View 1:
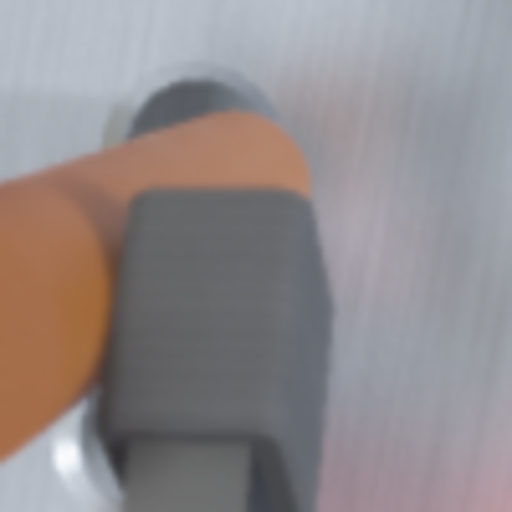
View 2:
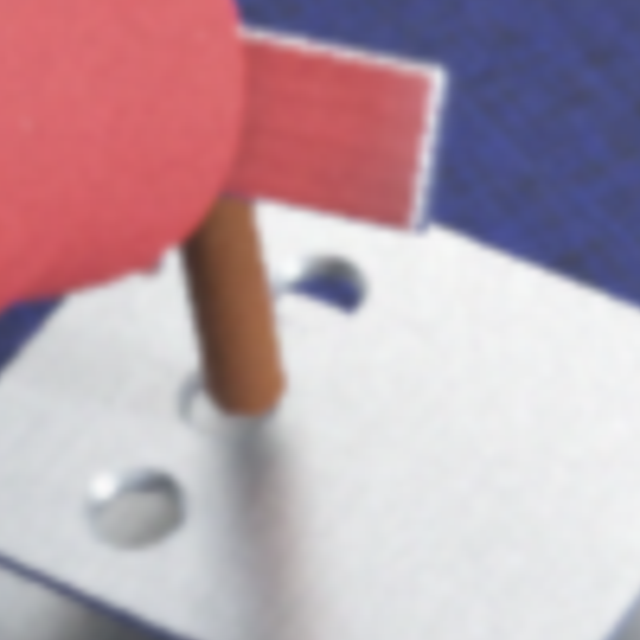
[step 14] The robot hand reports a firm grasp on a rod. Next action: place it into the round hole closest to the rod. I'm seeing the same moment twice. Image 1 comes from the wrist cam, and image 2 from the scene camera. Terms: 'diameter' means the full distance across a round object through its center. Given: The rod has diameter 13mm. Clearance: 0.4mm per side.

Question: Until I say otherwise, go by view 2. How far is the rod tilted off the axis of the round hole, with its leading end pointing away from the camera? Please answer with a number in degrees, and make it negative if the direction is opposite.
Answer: -1

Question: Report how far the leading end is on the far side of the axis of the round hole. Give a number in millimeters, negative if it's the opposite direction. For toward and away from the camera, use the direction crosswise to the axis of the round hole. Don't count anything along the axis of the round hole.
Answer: -4.0
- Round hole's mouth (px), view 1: (193, 158)
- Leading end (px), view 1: (234, 188)
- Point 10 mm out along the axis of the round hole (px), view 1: (171, 169)
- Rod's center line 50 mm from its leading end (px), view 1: (86, 265)
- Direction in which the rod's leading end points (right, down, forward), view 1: [0.00, -0.06, 1.00]
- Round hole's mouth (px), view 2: (228, 397)
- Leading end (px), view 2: (246, 386)
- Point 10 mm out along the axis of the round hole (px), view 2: (220, 353)
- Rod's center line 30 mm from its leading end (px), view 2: (219, 245)
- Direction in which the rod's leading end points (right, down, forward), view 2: [0.04, 0.54, 0.84]
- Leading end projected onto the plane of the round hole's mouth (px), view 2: (251, 412)
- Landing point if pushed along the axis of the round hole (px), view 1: (246, 181)

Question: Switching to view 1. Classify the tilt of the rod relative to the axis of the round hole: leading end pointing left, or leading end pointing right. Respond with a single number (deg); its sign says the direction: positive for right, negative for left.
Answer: 1
